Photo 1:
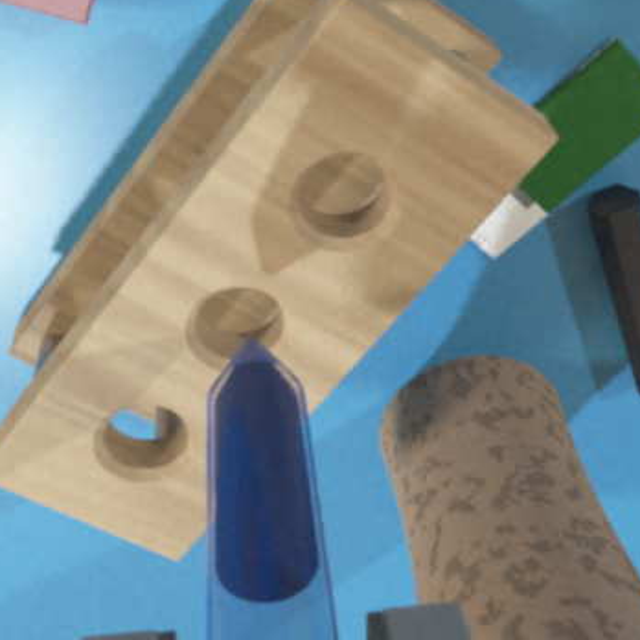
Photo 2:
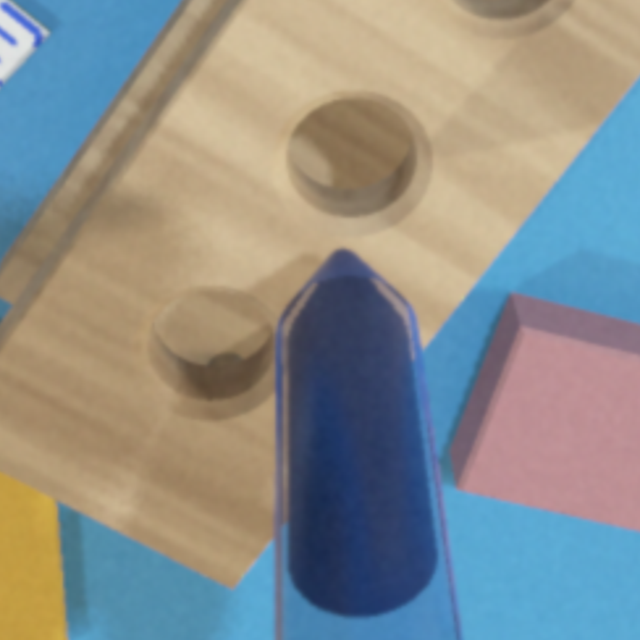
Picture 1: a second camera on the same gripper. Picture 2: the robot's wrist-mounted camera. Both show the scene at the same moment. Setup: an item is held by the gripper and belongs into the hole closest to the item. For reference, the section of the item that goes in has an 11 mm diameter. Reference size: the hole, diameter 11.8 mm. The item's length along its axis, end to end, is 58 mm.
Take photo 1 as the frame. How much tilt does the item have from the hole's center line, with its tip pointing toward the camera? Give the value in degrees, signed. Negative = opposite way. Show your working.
If it were straight, the item would be seen about 40° from end-on
It's seen about 35° from end-on
Its back end leans 40 - 35 = 5° toward the camera, so its tip points away from the camera
So: -5

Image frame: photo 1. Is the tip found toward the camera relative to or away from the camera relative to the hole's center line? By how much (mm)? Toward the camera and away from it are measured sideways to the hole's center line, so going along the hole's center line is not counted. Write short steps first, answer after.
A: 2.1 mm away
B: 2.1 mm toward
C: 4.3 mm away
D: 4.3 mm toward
Photo 1: tip at [252, 349], hole at [240, 330]
Photo 2: tip at [342, 262], hole at [352, 165]
Let g be the gap along the axis, d the offset away from photo 1's camera, and s the offset to the right in photo 1
s ≈ 1.4 mm
In photo 1 it looks 2.3 mm out along the axis: 0.62 g + 0.78 d - 0.01 s = 2.3
In photo 2 it looks 7.9 mm out along the axis: 0.44 g - 0.9 d - 0.02 s = 7.9
Solving: g = 9.2 mm, d = -4.3 mm
So: D

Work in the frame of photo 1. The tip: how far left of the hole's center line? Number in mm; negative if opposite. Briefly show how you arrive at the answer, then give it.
Tip at [252, 349], hole at [240, 330]
Gap along the axis ≈ 9.1 mm
Pushed straight in, it lands at [249, 302]
Its miss has a component of 10.7 px right
Scale that way ≈ 7.78 px/mm
Offset = 10.7 / 7.78 = 1.4 mm
So: -1.4
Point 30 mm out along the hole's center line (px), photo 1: [250, 516]
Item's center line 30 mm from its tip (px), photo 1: [265, 544]
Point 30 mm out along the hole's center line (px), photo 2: [369, 360]
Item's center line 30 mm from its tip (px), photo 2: [361, 532]
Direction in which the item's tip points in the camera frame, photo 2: [-0.07, -0.37, 0.92]
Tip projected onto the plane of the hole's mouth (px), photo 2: [339, 210]

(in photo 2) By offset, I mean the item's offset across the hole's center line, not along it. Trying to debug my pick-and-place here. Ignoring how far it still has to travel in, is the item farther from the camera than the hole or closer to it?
Farther

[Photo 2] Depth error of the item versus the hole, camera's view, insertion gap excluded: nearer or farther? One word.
farther
